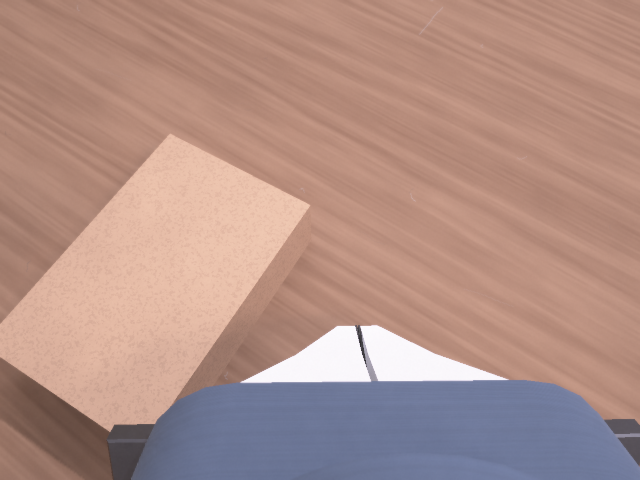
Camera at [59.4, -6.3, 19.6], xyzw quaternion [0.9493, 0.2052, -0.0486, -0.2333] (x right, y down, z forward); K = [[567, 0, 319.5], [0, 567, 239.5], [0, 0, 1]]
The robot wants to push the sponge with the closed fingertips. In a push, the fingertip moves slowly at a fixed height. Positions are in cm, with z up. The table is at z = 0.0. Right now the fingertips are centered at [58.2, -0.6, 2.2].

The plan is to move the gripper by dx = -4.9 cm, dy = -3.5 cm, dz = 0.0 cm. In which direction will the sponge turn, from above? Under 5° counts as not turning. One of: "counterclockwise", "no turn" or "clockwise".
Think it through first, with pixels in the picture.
The push goes from [357, 334] to [165, 369].
In the picture, it goes mostly left.
The center of mass is at [166, 286]. Projected to the push's height, it's at [160, 276].
The push's line passes below the center of mass.
Pushing left, below the center of mass, turns it clockwise.
Answer: clockwise

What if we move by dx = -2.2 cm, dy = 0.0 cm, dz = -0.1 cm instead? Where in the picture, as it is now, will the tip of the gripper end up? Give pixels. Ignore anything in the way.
[294, 307]

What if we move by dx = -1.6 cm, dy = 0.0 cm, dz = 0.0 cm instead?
[310, 313]

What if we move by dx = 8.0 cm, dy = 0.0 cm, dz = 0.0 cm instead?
[609, 442]

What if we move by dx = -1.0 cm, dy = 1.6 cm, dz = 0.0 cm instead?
[348, 278]
